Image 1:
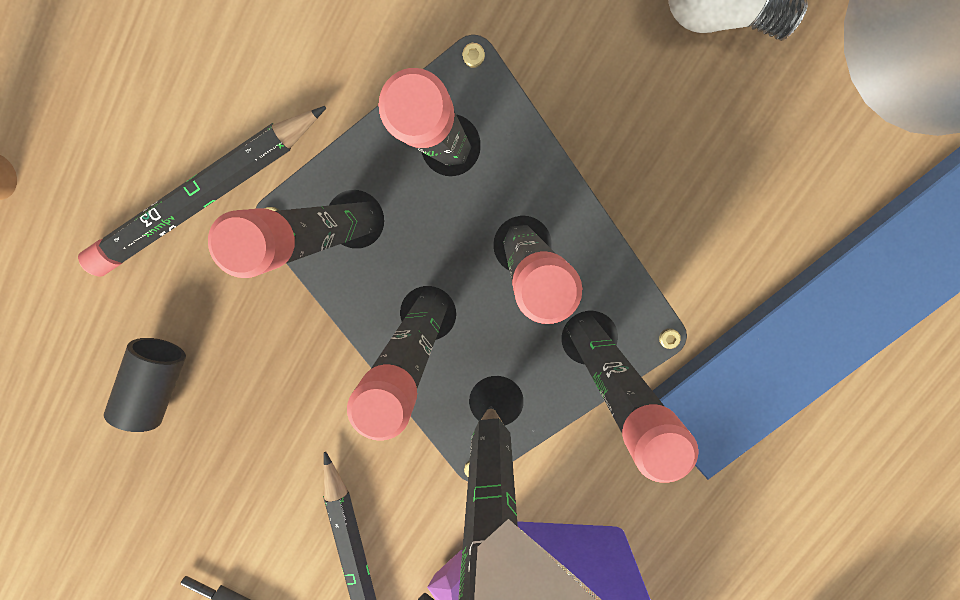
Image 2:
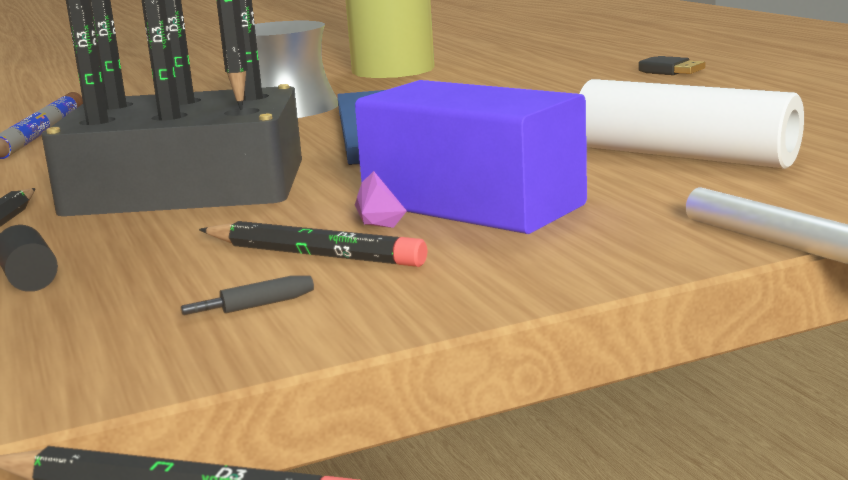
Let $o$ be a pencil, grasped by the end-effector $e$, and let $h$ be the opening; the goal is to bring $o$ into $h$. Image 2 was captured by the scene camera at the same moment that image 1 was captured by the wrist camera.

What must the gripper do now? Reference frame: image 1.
It's lined up and straight, so push it straight in.
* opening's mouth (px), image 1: [496, 401]
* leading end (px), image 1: [490, 407]
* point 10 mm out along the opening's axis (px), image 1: [496, 415]
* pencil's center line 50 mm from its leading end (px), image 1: [490, 508]
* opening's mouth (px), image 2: [241, 111]
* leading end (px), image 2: [241, 109]
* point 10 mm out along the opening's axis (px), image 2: [239, 90]
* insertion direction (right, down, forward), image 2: [0.06, 0.94, 0.33]
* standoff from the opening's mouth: 1.4 mm
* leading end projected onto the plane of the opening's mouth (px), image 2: [241, 112]
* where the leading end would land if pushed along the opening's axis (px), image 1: [490, 405]

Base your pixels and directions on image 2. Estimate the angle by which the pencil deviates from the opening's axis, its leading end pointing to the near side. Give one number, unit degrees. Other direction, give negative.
0.0
